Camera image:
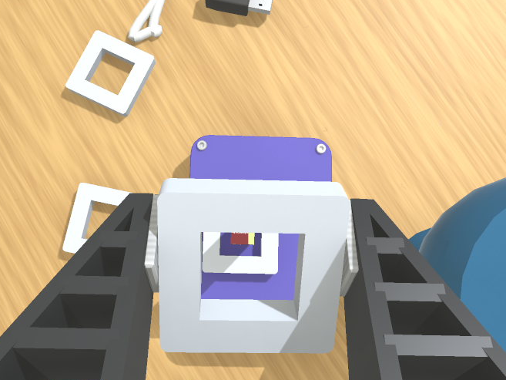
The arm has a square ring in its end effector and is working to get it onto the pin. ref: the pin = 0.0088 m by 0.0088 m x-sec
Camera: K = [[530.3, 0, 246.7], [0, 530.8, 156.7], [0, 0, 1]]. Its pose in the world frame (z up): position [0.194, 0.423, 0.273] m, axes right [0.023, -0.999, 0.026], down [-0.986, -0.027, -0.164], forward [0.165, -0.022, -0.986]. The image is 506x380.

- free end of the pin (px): (242, 232)
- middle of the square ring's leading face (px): (249, 259)
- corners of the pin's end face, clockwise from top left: (231, 220), (254, 220), (254, 244), (230, 244)
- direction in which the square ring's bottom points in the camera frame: [-0.04, -0.34, 0.94]
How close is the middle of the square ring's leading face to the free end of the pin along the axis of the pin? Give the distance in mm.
Can't tell exactly when looking along the axis: roughly 79 to 100 mm. A look from the side would help.
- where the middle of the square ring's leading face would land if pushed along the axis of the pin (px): (242, 252)
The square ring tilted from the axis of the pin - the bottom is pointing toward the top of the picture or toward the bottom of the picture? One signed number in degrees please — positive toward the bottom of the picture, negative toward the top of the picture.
-29
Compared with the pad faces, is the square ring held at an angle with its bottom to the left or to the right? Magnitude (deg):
left, 2 degrees
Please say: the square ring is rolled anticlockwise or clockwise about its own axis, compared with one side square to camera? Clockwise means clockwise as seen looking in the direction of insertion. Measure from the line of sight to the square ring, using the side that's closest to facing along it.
clockwise
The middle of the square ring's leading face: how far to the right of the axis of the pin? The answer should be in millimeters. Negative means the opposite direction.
-0.3
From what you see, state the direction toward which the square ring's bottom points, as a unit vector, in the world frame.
[0.49, 0.03, -0.87]
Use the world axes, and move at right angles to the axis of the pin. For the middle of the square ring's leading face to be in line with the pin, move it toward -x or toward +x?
+x
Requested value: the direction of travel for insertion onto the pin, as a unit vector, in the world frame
[0.00, 0.00, -1.00]
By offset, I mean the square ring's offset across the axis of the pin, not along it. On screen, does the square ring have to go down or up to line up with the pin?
Up
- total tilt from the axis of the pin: 29 degrees
